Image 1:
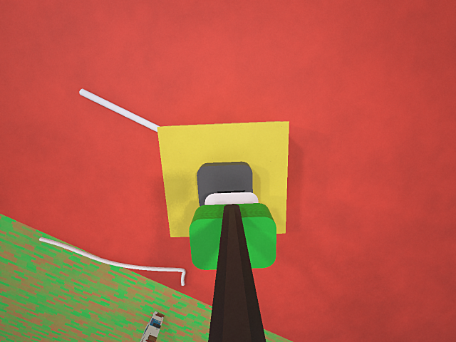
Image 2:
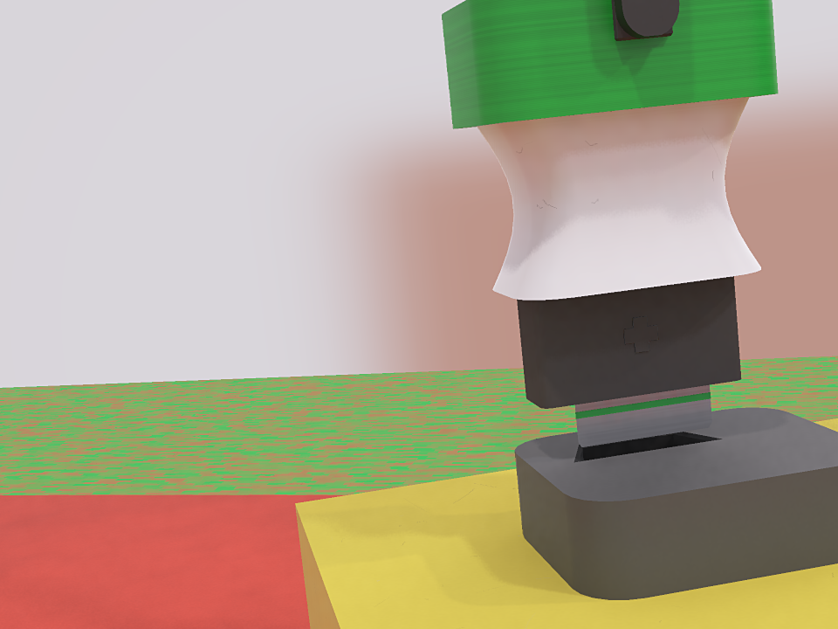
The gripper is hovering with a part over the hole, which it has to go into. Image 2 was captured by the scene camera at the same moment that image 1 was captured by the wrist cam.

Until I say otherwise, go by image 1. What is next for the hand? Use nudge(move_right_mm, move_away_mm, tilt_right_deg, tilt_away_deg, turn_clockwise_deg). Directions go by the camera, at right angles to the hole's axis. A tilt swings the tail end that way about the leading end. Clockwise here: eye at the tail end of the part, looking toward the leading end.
nudge(0.0, 0.0, 0, 0, 0)
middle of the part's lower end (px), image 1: (231, 197)
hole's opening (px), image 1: (231, 196)
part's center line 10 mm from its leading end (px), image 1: (231, 200)
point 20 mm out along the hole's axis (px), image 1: (231, 203)
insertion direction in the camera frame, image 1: [0.00, -0.24, 0.97]
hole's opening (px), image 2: (637, 443)
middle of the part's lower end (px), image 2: (636, 432)
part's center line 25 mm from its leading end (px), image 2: (626, 310)
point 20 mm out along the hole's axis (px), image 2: (629, 346)
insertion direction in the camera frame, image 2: [0.10, 0.99, 0.14]
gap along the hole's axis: 2.4 mm
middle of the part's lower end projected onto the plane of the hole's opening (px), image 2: (637, 443)
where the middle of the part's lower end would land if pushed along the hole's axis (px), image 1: (231, 196)
